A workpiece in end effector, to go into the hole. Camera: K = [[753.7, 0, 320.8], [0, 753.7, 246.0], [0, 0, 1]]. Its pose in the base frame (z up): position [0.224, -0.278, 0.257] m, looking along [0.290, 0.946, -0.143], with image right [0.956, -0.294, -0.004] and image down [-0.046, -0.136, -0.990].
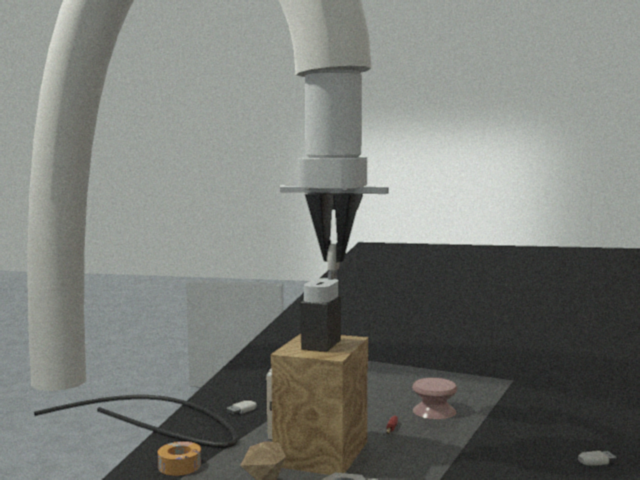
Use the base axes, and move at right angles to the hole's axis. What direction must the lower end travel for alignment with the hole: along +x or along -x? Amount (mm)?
-x, 10.9 mm
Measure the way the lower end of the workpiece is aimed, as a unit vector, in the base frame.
[-0.04, 0.00, -1.00]
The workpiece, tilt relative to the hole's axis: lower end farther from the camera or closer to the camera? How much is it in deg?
Closer, 1 deg
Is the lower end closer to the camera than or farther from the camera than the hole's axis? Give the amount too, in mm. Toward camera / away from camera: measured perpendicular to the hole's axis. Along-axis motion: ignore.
Can't tell exactly from this view: somewhere between 17.0 mm closer and 3.0 mm farther. A closer look or another angle would help.
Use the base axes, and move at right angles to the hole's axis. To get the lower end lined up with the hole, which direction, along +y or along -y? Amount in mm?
Hard to tell from this view: somewhere between 6.0 mm -y and 6.0 mm +y. I'd look again from closer, or from another side.
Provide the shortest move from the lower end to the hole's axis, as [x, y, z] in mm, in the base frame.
[-10.9, 3.0, 0.0]
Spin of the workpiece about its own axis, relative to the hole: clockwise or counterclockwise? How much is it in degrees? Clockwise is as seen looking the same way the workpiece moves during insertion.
Can't tell exactly from this view: somewhere between 25 deg clockwise and 6 deg counterclockwise. I'd look again from closer, or from another side.
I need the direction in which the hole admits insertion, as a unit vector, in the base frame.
[0.00, 0.00, -1.00]
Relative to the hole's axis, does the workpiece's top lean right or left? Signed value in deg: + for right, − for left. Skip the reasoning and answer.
2
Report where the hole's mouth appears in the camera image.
x=320, y=283
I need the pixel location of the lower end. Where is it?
x=332, y=278
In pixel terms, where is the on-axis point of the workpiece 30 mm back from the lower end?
x=334, y=246
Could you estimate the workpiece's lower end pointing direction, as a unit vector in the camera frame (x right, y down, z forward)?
[-0.04, 0.99, 0.13]
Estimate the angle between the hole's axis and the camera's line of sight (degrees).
79 deg
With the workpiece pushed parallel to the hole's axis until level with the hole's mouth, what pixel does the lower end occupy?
x=332, y=283
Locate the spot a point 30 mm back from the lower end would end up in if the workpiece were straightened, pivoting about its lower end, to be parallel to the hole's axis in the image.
x=332, y=246
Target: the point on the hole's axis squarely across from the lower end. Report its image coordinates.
x=320, y=278
